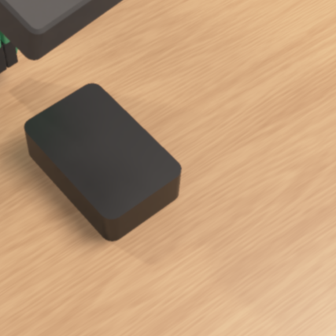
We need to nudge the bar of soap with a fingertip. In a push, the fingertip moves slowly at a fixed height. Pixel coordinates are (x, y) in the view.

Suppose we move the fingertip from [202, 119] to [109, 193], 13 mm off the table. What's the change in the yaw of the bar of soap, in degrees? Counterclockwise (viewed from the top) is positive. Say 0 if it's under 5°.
-45
